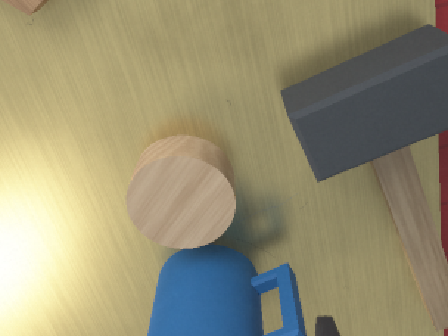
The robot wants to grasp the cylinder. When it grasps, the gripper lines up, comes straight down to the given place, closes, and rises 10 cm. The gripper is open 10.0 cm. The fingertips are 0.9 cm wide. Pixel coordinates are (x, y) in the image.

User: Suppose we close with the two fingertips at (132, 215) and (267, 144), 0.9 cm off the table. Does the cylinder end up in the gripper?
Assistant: Yes
